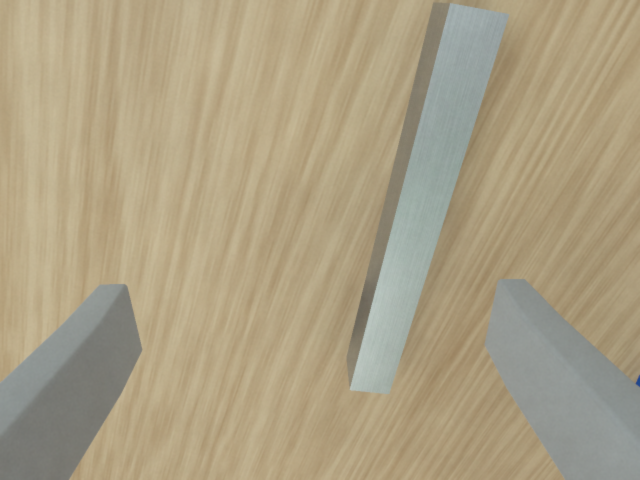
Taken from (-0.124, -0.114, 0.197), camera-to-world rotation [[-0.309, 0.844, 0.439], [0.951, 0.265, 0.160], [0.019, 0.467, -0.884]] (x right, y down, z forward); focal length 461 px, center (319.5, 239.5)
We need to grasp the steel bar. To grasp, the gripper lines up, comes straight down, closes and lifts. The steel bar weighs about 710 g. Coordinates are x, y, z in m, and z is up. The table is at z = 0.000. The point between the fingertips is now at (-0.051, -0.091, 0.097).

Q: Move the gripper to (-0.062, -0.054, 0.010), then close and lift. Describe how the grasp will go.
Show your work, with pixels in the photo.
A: Open fingertips: (289, 197) and (507, 194)
Their height above the table: 0.010 m
Way in: clear.
The fingers overlap it by 0.015 m from their tips.
Width at the pads: 0.022 m
Once gripped, the pads press on it about 5° from head-on.
Weight: about 710 g
Center of mass: (407, 227), 0.015 m horizontally from the middle of where it's gripped
The pads can hold that.
Answer: It's held firmly, and lifts cleanly.
